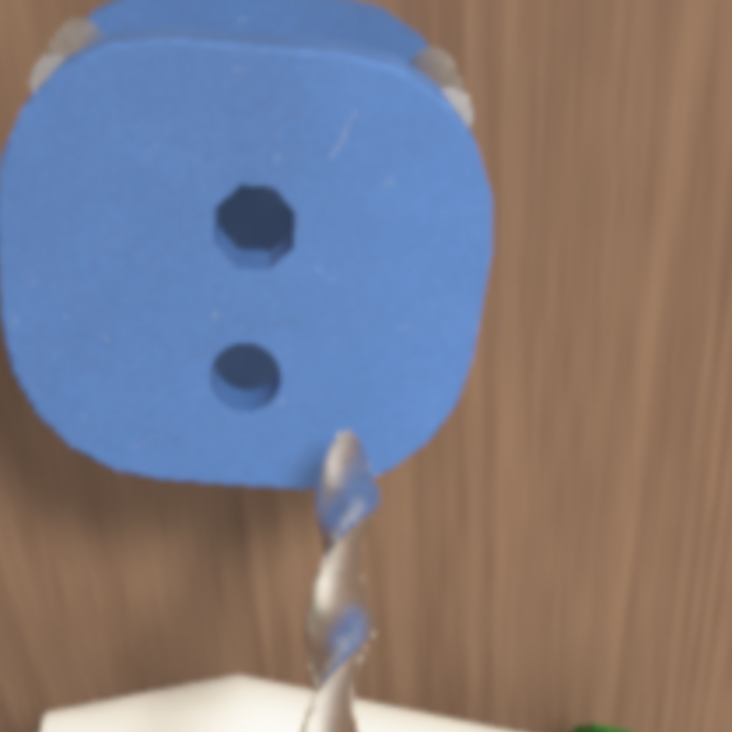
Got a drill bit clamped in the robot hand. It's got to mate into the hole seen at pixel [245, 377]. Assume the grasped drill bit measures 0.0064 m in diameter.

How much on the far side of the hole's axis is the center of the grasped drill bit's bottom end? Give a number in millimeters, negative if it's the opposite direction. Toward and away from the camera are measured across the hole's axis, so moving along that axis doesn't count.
6

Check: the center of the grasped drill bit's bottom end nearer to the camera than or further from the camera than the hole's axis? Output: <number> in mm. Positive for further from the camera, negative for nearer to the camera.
6

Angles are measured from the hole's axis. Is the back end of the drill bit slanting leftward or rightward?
It slants leftward.

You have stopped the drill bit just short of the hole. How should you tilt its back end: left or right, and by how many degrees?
Right, 4.1°

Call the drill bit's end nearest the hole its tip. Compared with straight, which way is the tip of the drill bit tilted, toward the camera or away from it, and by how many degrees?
Toward the camera, 14.2°

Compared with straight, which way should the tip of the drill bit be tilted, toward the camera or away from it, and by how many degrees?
Away from the camera, 14.2°
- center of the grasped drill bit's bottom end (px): (352, 454)
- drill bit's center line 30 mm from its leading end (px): (337, 688)
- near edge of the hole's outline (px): (244, 342)
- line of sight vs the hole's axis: 23.1°
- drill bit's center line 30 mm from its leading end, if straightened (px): (364, 622)
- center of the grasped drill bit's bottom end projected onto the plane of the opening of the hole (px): (350, 435)
